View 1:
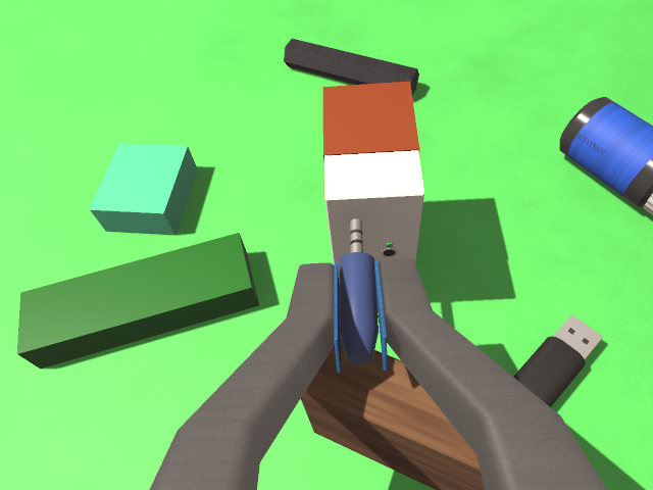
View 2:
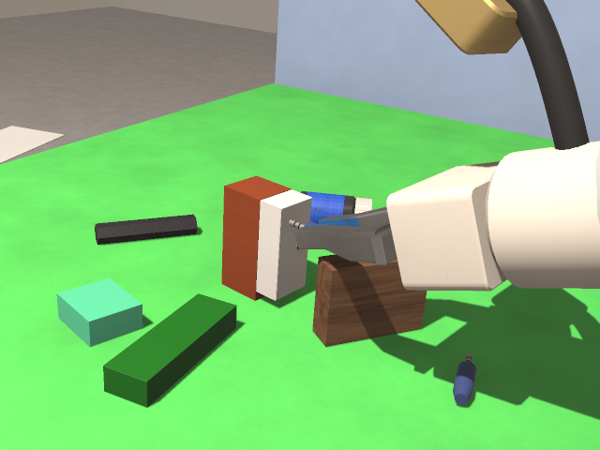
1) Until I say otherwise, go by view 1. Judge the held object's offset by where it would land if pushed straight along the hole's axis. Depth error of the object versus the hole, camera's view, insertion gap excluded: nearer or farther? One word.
nearer

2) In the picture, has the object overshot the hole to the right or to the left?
It has overshot to the left.

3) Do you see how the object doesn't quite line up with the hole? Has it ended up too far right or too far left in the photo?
It's ended up too far left.

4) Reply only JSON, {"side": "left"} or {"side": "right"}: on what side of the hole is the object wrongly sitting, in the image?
{"side": "left"}
